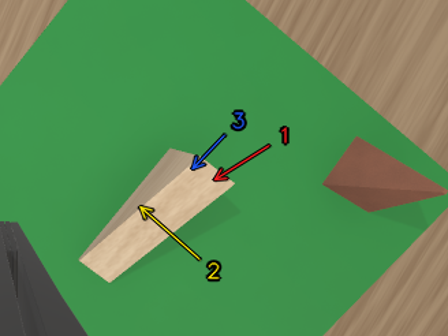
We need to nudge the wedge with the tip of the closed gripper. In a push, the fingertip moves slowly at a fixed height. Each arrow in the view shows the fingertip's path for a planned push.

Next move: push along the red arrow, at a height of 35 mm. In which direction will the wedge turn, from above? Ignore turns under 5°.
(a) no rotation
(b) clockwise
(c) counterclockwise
a
